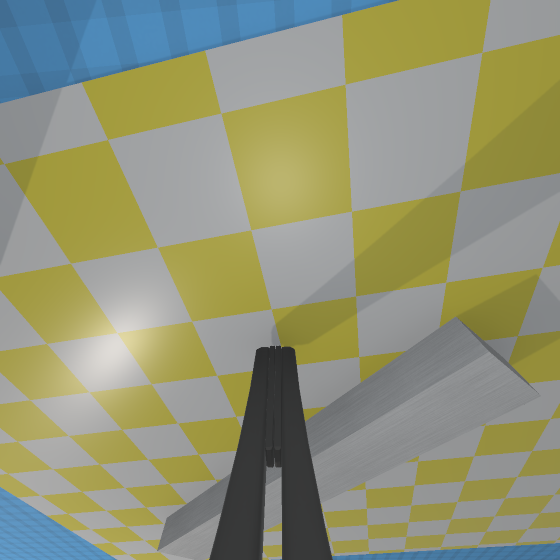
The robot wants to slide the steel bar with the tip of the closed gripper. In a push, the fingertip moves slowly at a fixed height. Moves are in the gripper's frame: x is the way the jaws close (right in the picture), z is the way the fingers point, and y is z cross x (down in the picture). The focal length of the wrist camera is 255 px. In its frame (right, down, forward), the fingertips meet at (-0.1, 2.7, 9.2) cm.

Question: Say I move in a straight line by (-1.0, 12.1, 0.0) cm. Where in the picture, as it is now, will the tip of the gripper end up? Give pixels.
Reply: (265, 500)

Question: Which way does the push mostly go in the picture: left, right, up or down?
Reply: down

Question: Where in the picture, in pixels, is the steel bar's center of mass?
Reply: (287, 478)

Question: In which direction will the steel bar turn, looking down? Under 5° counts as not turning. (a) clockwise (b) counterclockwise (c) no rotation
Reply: b
